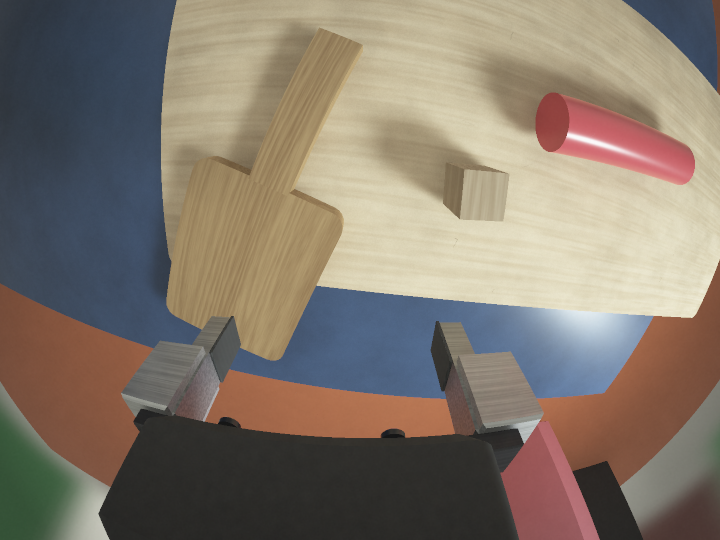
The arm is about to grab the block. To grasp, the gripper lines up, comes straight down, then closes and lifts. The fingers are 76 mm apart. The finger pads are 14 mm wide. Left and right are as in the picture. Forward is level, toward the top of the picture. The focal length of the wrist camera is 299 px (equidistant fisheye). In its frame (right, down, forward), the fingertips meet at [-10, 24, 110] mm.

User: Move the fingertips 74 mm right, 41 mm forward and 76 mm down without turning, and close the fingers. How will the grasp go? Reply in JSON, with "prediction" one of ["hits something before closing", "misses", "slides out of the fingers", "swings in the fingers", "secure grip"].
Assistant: {"prediction": "secure grip"}

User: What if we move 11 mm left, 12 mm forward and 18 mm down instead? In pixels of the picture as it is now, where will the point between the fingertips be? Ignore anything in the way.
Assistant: [307, 283]

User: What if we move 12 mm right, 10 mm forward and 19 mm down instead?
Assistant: [365, 287]

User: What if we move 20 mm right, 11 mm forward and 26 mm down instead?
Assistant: [384, 277]

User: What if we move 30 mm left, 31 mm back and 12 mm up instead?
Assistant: [265, 405]
